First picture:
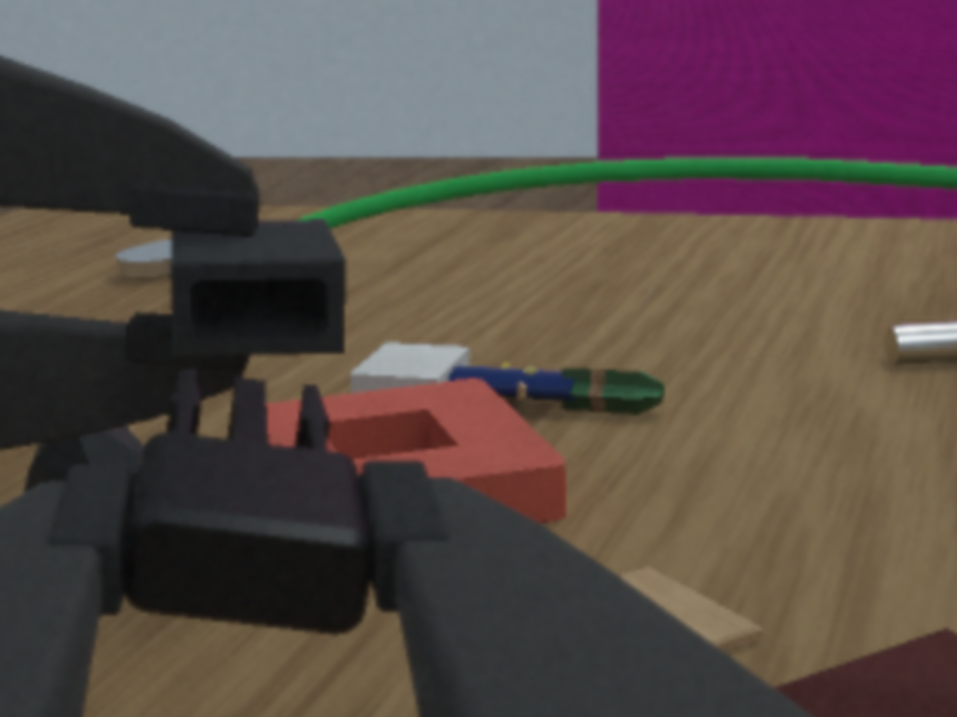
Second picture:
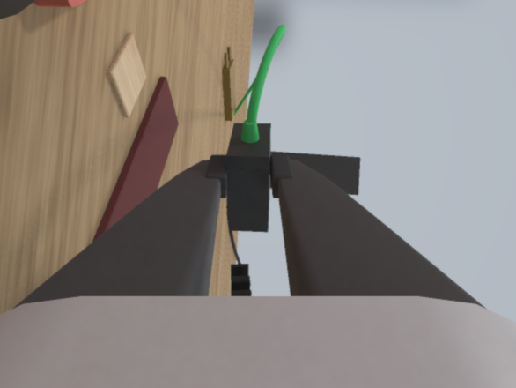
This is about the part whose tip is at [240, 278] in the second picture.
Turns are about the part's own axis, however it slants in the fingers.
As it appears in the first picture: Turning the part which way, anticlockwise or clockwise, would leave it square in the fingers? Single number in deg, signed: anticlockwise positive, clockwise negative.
8

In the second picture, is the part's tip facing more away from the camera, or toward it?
toward
